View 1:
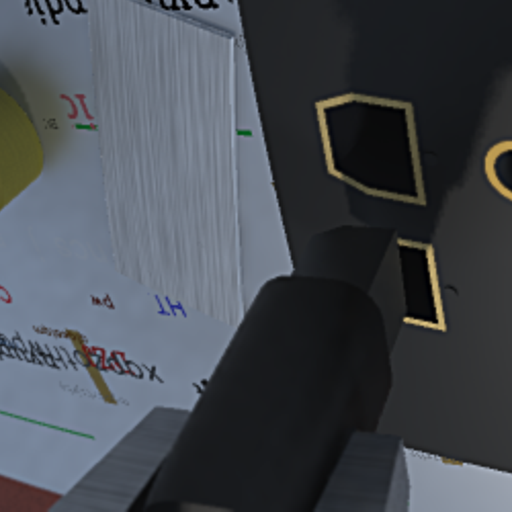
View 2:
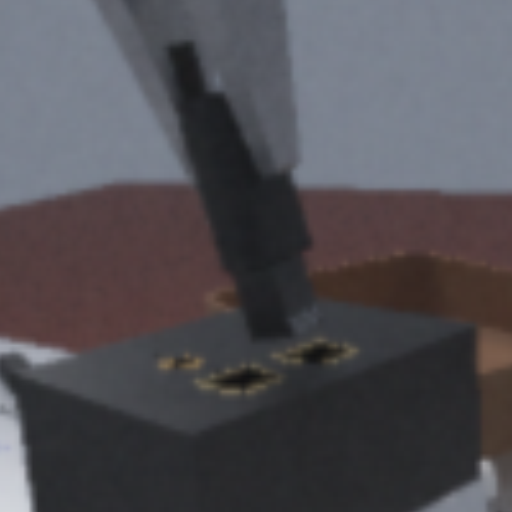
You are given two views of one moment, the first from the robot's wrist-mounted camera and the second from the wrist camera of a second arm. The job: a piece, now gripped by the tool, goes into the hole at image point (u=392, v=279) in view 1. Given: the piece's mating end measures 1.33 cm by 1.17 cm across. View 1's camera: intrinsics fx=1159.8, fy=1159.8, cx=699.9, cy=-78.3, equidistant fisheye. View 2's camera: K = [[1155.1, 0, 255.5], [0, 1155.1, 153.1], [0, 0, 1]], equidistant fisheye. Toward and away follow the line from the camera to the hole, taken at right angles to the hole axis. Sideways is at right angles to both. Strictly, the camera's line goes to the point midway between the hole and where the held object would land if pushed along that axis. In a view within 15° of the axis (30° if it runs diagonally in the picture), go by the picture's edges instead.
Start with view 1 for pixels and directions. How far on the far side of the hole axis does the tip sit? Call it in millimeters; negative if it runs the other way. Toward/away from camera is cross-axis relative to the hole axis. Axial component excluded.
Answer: -6.5
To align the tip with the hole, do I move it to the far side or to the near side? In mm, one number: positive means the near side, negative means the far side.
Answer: -6.5
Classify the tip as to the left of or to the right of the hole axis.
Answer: Left
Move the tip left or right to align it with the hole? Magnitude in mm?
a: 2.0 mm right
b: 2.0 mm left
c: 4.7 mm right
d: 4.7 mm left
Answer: c
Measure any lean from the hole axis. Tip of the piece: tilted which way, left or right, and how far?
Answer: 7° to the left
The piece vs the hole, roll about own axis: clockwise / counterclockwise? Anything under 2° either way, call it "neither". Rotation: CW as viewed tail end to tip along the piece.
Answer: neither
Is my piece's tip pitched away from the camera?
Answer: Yes.
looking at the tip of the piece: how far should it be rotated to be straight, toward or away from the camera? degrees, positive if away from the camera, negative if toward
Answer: -12°
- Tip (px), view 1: (359,267)
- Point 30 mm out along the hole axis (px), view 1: (293,426)
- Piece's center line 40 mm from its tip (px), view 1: (265,473)
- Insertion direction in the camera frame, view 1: [0.22, -0.38, 0.90]
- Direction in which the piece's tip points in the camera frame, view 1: [0.01, -0.30, 0.96]
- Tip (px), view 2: (290,330)
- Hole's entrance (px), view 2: (317,353)
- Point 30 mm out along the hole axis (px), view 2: (308,223)
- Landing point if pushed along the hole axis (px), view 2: (293,362)
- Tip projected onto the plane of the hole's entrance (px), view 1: (383,234)
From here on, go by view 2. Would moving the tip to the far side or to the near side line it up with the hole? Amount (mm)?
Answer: Far side, 5.8 mm
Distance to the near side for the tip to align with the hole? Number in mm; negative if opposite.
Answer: -5.8
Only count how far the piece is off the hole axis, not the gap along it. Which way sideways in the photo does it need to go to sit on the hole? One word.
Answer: right
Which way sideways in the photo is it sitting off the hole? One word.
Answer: left
